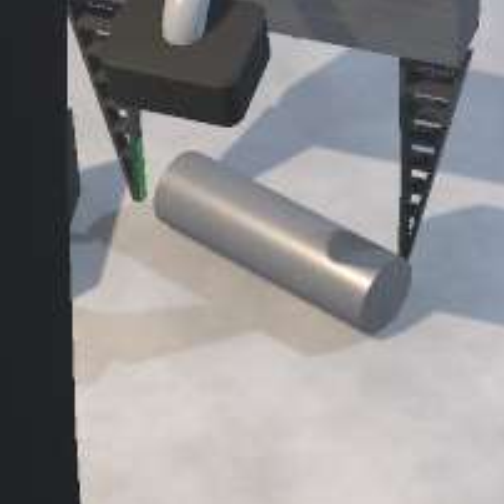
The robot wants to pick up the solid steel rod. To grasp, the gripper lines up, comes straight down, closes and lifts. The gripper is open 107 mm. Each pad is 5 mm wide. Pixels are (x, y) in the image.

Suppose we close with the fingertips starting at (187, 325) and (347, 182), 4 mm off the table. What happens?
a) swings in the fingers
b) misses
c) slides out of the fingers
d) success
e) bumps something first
d
